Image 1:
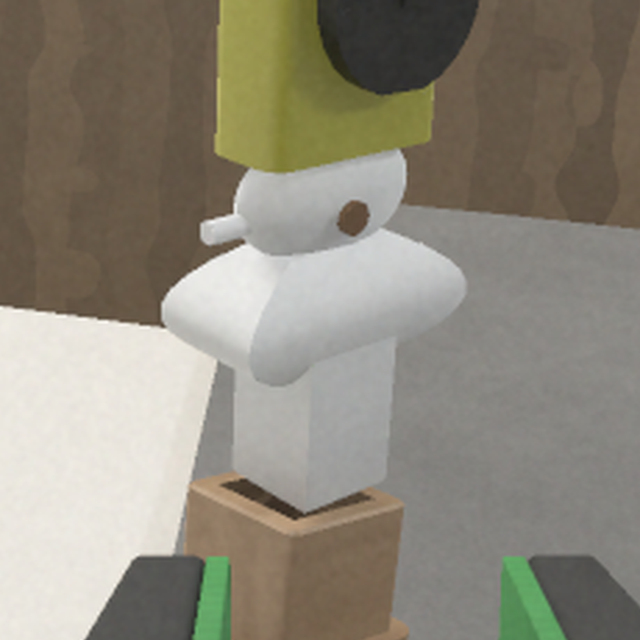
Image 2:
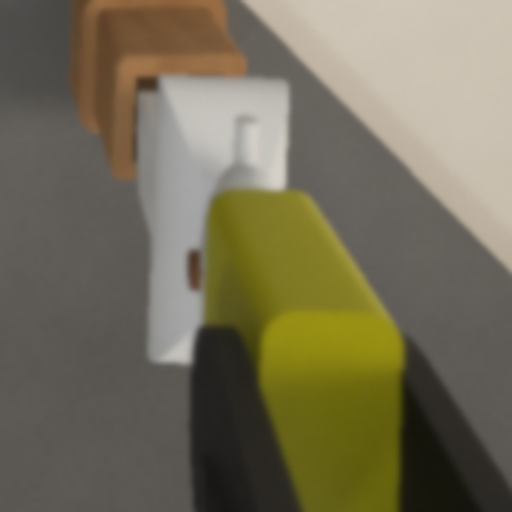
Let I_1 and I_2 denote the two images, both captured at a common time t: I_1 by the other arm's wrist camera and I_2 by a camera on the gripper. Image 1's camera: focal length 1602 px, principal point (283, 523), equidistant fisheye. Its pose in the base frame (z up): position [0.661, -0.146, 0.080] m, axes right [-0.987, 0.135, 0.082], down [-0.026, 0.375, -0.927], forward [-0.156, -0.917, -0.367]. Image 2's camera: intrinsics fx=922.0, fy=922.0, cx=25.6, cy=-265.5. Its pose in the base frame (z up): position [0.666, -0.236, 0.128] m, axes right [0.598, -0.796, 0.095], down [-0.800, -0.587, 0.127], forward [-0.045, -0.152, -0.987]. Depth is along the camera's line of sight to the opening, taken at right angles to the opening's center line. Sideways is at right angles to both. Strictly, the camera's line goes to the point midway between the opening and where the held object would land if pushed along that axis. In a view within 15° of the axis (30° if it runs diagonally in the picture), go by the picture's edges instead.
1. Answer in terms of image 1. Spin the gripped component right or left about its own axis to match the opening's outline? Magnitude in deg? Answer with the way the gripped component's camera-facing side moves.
1° right
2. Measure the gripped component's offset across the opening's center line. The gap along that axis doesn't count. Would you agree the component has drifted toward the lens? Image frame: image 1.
No
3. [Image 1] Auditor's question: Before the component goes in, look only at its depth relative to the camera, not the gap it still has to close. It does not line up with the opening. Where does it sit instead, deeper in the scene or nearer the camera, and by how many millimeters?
Deeper in the scene, 1.1 mm
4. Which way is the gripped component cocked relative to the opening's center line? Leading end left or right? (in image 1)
Right
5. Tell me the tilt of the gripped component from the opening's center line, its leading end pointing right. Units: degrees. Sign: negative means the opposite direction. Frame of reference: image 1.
2
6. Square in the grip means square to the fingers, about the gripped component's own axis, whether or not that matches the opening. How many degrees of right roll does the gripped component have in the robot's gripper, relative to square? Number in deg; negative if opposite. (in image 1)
-1
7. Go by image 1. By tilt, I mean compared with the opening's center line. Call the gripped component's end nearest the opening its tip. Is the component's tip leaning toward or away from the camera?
It's leaning away from the camera.
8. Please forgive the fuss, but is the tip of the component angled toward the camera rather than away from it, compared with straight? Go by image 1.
No
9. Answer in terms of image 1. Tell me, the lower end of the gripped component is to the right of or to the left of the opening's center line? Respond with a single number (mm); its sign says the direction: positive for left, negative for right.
-1.1
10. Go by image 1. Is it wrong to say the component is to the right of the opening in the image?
No
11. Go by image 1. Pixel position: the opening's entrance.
(296, 491)
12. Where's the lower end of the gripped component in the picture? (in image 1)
(308, 477)
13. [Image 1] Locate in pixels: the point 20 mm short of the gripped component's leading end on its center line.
(318, 294)
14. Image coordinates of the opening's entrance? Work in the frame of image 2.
(179, 118)
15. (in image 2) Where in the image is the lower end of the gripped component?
(181, 136)
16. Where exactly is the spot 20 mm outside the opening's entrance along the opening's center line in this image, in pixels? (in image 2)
(230, 224)
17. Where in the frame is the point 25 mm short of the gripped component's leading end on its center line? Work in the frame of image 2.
(230, 248)
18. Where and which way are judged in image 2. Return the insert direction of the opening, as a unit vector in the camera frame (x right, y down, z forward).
[-0.10, -0.13, 0.99]
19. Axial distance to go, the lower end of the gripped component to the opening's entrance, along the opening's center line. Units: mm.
1.2 mm
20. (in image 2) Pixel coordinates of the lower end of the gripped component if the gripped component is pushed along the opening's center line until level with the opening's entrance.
(179, 130)
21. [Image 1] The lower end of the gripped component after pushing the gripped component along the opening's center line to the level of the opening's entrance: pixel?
(307, 488)
